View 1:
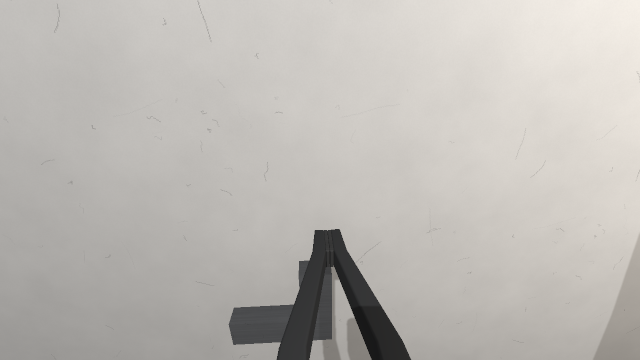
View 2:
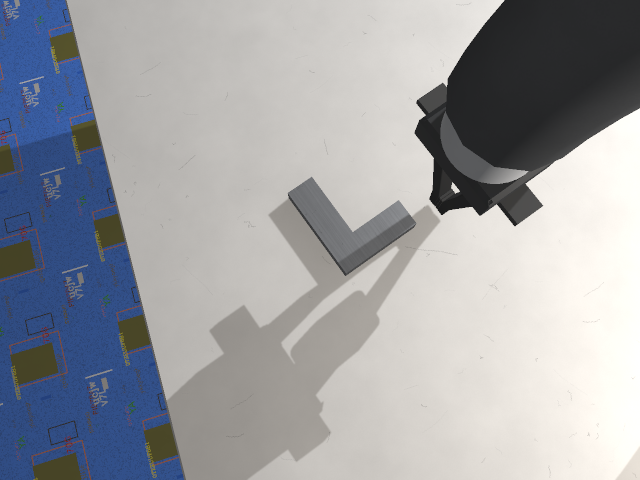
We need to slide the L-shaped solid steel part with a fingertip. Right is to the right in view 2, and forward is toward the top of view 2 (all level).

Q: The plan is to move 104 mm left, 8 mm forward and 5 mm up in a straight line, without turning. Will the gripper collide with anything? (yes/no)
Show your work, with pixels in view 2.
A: Path of the gripper's tip: (441, 202) to (323, 193)
Height above the table: 11 mm to 16 mm
After 31 mm, a finger hits the L-shaped solid steel part at (399, 203).
Answer: yes
